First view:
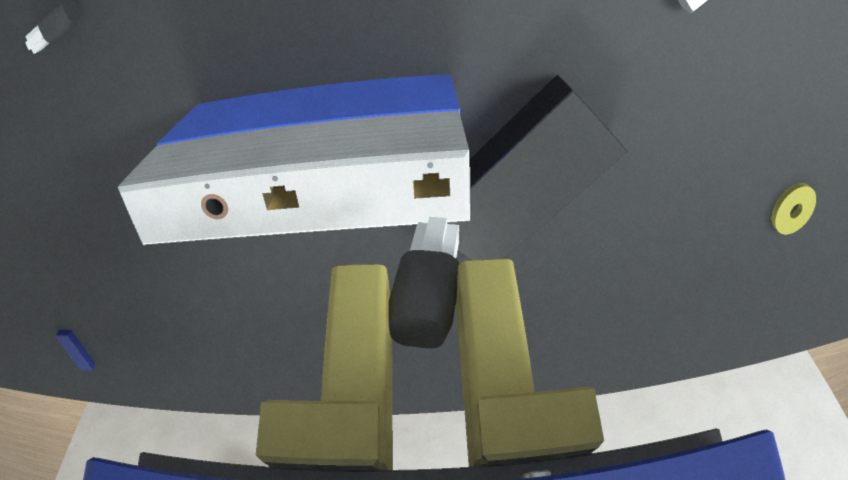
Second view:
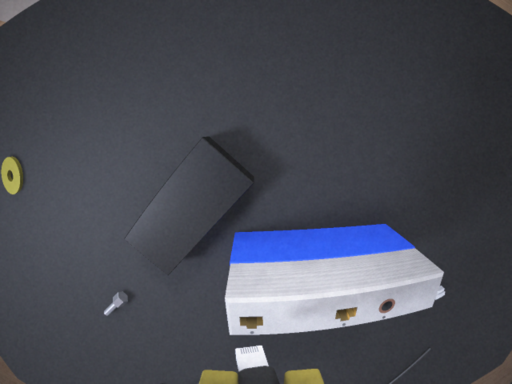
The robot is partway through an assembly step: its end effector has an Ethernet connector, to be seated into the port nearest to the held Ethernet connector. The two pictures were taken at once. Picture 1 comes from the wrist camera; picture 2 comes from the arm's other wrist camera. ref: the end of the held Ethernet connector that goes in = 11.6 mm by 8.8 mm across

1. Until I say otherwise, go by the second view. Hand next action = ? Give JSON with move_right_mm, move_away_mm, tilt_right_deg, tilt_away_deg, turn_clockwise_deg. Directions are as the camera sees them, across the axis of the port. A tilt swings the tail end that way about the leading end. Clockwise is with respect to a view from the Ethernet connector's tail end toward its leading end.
{"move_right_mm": 1.1, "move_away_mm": 1.3, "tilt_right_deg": -11, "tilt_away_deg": 4, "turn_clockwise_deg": -2}
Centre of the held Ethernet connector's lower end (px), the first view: (438, 231)
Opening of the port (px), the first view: (431, 188)
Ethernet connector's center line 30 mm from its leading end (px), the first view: (421, 312)
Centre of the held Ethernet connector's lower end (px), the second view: (248, 351)
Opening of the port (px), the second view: (251, 321)
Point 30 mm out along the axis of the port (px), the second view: (250, 366)
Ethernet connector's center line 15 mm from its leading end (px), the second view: (255, 376)
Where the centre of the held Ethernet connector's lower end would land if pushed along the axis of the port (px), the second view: (249, 319)
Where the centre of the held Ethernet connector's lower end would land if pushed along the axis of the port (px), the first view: (435, 191)
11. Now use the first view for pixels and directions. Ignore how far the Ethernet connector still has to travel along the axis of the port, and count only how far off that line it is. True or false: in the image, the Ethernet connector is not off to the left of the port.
True
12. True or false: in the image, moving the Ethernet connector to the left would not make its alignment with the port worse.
True
